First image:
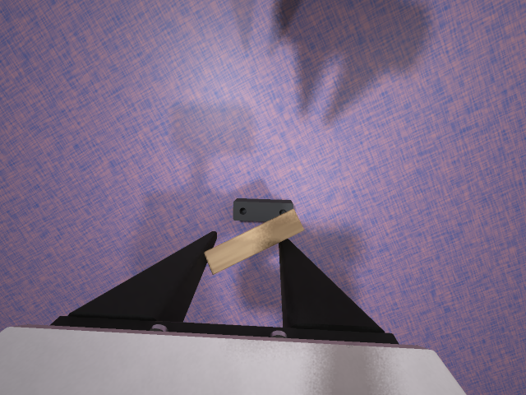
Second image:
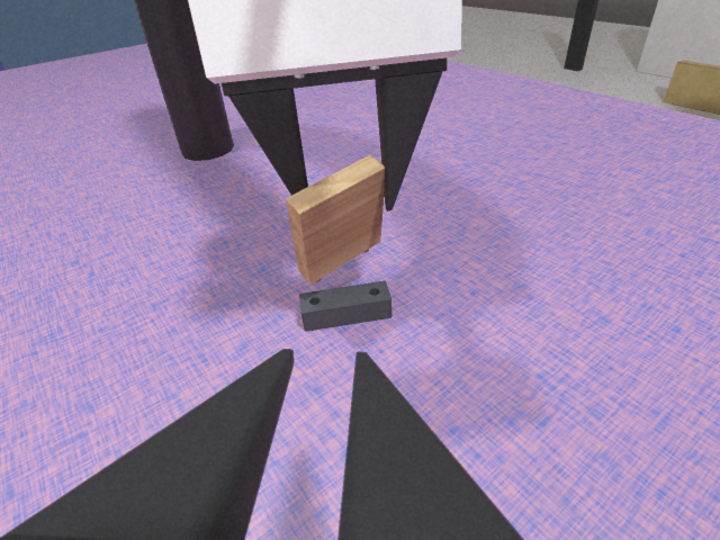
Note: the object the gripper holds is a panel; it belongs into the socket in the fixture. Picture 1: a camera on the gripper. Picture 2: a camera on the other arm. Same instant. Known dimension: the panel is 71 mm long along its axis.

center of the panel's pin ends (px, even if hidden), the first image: (260, 232)
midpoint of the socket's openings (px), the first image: (262, 212)
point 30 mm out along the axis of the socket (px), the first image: (261, 221)
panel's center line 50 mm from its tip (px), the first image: (256, 237)
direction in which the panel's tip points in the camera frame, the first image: [0.04, 0.11, 0.99]
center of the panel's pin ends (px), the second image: (340, 263)
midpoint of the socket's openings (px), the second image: (344, 296)
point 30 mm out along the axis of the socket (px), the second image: (340, 258)
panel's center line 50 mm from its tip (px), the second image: (338, 210)
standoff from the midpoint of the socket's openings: 14.3 mm
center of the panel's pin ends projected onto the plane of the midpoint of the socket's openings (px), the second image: (342, 281)
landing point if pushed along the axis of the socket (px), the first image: (261, 227)
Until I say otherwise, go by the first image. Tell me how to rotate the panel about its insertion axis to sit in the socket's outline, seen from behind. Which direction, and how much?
Clockwise, 28.1 degrees
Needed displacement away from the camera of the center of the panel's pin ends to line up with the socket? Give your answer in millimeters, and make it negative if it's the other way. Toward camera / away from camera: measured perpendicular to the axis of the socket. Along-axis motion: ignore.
-15.2
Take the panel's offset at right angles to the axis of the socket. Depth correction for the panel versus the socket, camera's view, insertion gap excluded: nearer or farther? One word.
nearer
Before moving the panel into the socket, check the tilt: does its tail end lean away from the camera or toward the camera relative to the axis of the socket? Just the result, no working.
toward
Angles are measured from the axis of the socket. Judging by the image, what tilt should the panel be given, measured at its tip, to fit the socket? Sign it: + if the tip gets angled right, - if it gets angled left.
-2.7°
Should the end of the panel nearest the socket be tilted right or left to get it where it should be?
left
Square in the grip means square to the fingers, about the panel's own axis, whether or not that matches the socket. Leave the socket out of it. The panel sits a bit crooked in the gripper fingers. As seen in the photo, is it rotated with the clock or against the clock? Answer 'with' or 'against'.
against
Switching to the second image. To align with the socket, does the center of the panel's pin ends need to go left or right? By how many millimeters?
right, 0.2 mm
